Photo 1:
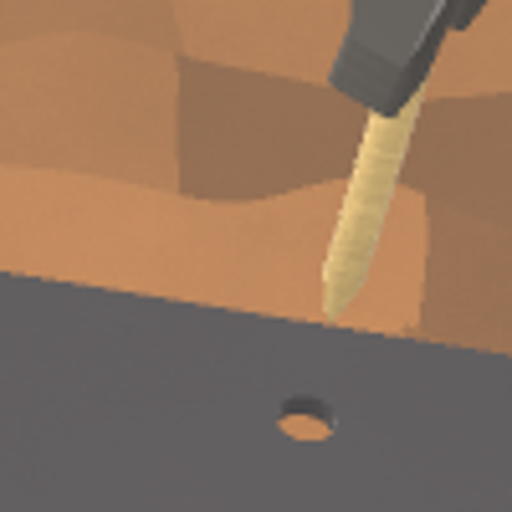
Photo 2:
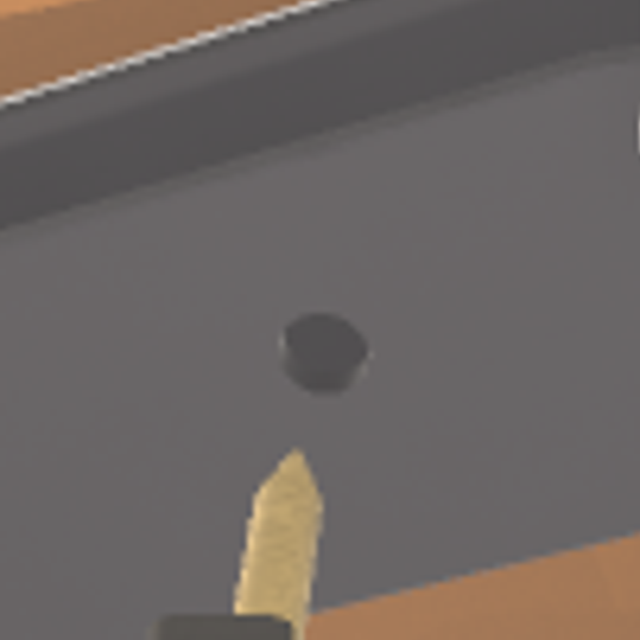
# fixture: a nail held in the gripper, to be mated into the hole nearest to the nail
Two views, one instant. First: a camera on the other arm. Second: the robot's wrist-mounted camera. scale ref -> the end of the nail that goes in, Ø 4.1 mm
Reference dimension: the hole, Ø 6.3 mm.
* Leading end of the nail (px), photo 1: (330, 321)
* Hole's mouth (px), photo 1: (306, 418)
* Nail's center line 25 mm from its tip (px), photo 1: (387, 133)
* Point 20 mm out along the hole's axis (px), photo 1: (335, 279)
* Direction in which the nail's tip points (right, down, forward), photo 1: [-0.15, 0.69, 0.70]
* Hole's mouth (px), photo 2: (323, 354)
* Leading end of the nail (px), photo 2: (297, 454)
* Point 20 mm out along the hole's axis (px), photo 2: (280, 520)
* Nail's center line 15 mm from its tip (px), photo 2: (275, 583)
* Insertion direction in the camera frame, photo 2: [0.16, -0.43, 0.89]
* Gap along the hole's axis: 14 mm
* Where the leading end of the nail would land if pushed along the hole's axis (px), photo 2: (325, 345)
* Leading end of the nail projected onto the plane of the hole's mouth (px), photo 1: (310, 414)

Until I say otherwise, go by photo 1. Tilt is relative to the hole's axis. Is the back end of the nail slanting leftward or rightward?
It slants rightward.

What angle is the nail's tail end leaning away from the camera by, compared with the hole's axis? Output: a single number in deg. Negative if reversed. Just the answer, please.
+2

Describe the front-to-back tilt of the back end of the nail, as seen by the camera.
Leaning away from the camera

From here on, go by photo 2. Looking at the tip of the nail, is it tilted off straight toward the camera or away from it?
Away

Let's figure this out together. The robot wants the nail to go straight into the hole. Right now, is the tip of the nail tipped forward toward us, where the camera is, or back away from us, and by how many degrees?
Back away from us, 3 degrees.
